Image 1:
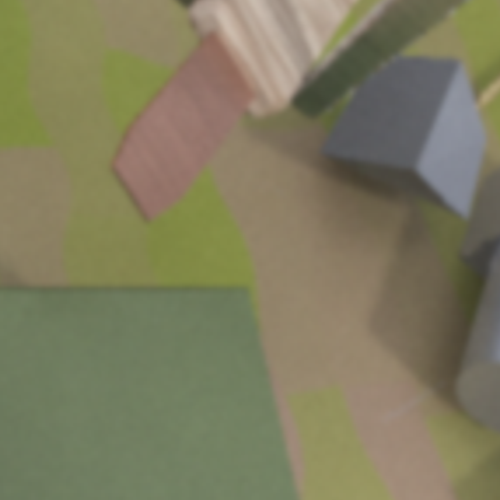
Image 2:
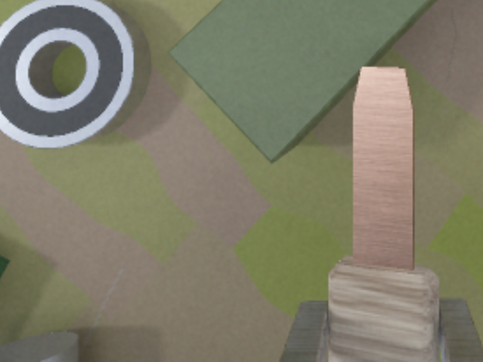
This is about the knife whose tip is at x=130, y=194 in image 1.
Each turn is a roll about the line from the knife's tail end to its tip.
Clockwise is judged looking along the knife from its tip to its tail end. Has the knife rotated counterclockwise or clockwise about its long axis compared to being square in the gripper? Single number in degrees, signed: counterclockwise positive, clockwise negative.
-19
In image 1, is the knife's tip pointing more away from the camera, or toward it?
Toward
